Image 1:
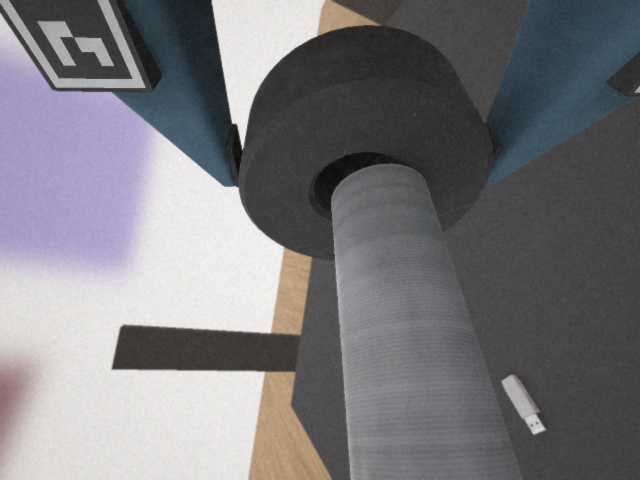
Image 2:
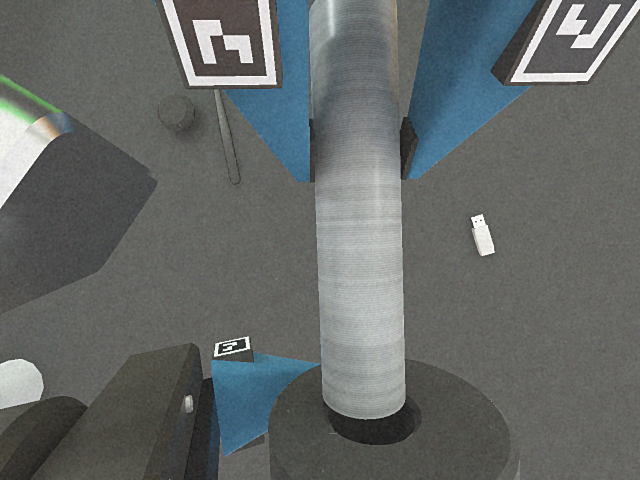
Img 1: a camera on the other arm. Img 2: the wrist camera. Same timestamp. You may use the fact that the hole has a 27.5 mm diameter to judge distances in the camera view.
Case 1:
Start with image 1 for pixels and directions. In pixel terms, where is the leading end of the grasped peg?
[378, 200]
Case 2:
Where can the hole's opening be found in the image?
[360, 193]
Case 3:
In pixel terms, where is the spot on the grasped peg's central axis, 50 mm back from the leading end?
[415, 396]
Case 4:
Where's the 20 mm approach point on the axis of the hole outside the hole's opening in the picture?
[369, 251]
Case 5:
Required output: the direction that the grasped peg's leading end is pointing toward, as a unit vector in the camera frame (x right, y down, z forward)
[-0.03, -0.83, 0.55]
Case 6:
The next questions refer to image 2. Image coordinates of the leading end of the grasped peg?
[363, 392]
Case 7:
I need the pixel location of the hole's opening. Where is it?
[370, 408]
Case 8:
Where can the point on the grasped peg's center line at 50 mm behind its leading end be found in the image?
[358, 243]
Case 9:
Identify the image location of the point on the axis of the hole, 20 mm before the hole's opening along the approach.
[369, 347]
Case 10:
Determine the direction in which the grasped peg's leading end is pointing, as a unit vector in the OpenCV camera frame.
[0.04, 1.00, 0.05]
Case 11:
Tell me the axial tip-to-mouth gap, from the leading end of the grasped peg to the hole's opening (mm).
3.0 mm
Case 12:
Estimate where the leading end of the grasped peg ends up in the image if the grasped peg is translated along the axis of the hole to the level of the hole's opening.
[363, 400]
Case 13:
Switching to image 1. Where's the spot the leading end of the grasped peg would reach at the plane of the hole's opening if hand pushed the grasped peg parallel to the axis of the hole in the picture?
[376, 192]
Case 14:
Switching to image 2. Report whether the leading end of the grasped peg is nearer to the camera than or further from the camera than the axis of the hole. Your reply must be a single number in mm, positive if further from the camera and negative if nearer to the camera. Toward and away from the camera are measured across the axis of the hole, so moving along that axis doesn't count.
4.1
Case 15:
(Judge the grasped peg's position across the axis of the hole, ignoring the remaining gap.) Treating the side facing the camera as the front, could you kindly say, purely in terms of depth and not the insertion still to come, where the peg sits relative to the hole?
Behind it
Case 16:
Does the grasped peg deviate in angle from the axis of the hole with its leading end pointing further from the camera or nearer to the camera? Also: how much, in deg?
0°
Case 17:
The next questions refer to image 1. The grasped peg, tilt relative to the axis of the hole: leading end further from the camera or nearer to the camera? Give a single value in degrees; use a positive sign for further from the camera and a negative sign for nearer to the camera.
0
